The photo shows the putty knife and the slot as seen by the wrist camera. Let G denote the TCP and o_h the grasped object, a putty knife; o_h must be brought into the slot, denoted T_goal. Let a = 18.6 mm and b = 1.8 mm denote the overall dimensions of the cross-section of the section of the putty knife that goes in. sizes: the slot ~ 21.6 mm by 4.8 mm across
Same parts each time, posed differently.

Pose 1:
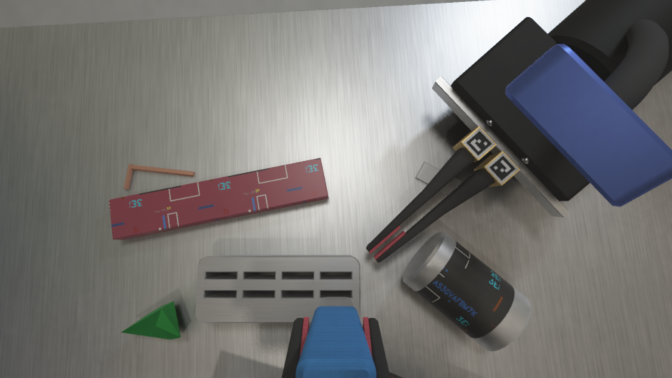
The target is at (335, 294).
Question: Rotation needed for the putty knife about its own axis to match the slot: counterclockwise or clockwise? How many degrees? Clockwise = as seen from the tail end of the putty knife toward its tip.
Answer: 0°
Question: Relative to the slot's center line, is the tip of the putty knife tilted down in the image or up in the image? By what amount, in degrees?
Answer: 0°
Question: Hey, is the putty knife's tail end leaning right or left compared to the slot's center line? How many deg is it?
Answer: 0°
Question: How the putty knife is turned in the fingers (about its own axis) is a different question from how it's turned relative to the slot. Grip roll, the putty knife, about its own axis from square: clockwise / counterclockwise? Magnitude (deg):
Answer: 0°
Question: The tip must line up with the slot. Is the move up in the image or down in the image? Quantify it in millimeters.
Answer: 0.0 mm
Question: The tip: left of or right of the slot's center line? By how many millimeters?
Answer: 0.0 mm
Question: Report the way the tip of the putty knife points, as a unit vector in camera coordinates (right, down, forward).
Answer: [0.00, 0.16, 0.99]

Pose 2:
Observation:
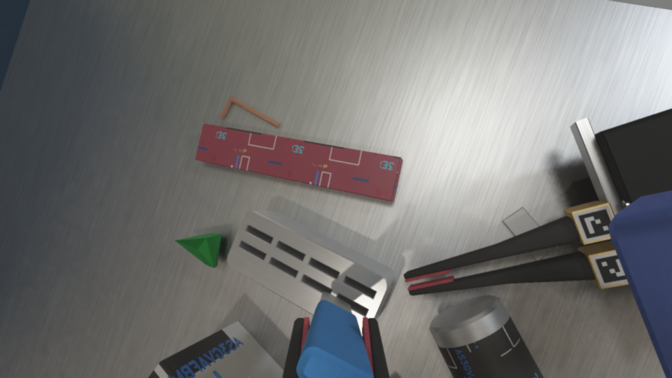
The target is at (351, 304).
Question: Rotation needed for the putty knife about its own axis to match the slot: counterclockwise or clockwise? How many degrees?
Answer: counterclockwise, 1°
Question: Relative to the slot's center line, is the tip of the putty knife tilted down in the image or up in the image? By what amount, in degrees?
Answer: down, 5°
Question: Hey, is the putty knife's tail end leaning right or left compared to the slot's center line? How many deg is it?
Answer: right, 16°
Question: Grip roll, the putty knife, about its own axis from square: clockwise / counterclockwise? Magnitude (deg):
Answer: clockwise, 26°
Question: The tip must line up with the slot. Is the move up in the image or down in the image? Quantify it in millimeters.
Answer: down, 4.5 mm
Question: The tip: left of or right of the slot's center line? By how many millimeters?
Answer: left, 9.6 mm
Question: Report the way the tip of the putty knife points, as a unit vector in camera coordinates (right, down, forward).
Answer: [0.00, 0.16, 0.99]

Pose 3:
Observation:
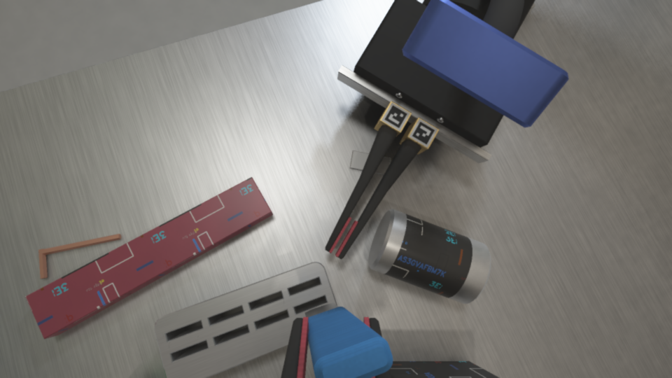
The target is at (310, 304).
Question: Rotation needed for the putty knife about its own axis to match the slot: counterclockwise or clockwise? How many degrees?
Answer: counterclockwise, 2°
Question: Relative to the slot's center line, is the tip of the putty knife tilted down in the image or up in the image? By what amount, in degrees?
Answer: 0°
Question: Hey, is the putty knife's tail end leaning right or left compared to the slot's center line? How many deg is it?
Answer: 0°
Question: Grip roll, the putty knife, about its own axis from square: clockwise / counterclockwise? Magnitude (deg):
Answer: counterclockwise, 18°
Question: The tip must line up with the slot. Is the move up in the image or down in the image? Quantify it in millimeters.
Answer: up, 0.9 mm
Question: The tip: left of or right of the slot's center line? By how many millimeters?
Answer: right, 5.0 mm
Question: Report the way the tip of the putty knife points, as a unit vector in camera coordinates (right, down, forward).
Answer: [-0.11, 0.22, 0.97]

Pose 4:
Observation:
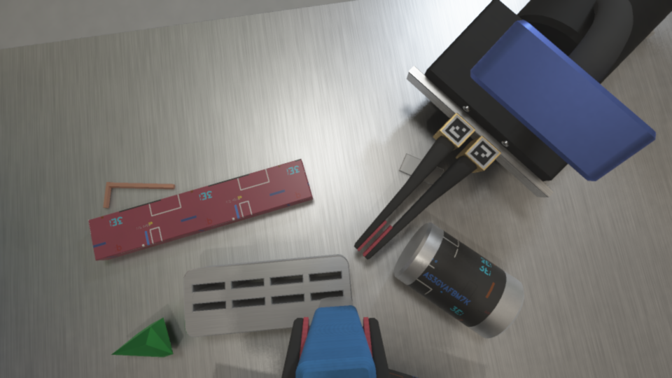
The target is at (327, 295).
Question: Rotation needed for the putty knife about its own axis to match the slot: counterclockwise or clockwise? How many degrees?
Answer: counterclockwise, 1°
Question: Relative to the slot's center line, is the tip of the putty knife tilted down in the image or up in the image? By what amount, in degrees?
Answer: 0°
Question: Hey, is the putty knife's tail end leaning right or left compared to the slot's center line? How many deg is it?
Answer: 0°
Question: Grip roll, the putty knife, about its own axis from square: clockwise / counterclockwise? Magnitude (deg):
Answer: counterclockwise, 4°
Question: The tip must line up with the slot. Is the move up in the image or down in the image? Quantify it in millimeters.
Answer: down, 0.3 mm
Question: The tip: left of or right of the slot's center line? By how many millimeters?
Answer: right, 6.0 mm
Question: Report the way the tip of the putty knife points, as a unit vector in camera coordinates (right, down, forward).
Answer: [0.00, 0.16, 0.99]

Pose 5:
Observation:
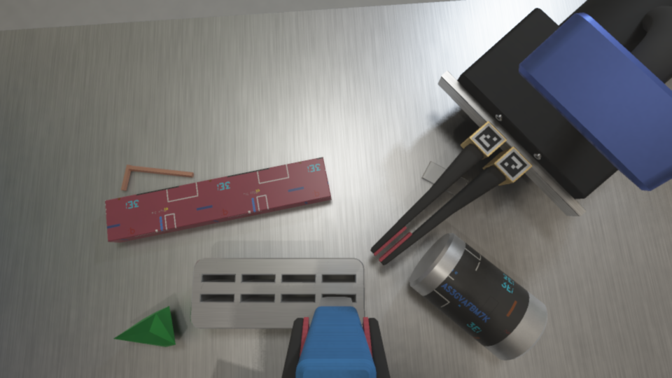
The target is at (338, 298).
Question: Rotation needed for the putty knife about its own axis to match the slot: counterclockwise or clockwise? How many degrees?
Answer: 0°
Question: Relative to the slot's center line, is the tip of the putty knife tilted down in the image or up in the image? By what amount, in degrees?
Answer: up, 2°
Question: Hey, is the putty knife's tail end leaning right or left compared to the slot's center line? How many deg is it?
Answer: right, 1°
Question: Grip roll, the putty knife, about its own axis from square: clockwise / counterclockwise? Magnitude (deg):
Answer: 0°
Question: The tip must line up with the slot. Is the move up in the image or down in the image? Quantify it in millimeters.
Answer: down, 0.8 mm
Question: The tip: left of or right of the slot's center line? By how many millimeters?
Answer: left, 1.8 mm
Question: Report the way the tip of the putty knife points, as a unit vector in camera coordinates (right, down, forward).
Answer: [0.00, 0.16, 0.99]

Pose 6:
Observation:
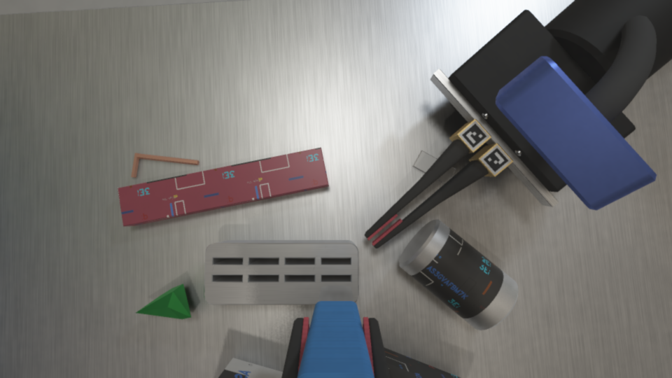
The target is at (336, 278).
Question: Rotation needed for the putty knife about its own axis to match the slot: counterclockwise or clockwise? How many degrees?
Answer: 0°
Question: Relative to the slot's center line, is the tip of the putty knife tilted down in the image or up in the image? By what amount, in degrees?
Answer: 0°
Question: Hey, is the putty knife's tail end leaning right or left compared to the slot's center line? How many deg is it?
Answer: 0°
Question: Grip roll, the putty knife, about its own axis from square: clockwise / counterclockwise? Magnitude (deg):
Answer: 0°
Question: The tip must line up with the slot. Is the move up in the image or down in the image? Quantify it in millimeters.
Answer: up, 0.1 mm
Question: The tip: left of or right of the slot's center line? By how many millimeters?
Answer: right, 0.1 mm
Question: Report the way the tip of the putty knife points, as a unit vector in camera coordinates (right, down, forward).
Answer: [0.00, 0.09, 1.00]
